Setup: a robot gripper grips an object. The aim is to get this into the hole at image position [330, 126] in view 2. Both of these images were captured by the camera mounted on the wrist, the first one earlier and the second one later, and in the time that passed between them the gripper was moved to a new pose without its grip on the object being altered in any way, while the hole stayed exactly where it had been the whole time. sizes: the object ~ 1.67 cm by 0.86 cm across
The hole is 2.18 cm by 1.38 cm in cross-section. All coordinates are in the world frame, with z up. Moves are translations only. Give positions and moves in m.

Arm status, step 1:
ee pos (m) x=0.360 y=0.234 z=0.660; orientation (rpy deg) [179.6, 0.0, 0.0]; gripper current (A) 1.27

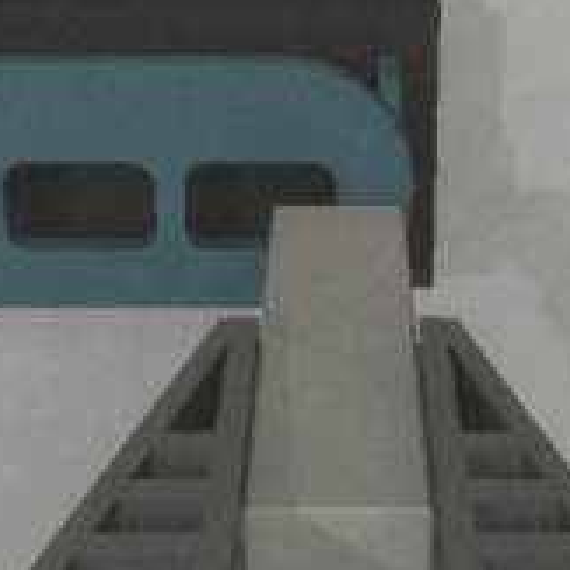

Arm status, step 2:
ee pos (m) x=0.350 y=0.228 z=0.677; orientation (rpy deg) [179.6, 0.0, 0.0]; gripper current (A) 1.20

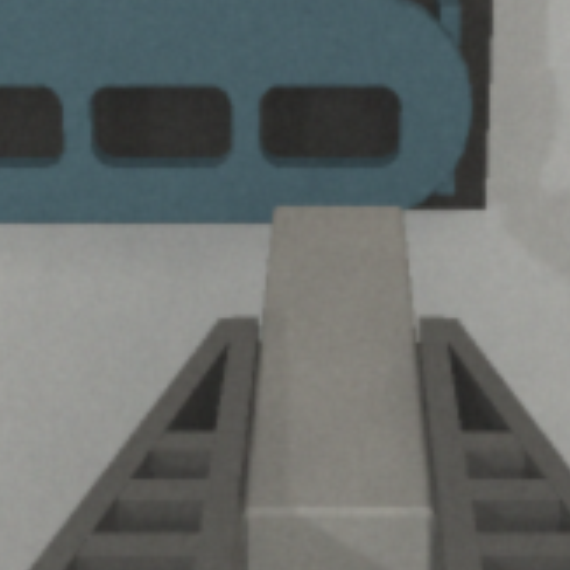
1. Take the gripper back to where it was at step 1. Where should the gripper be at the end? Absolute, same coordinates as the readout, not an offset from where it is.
x=0.360 y=0.234 z=0.660
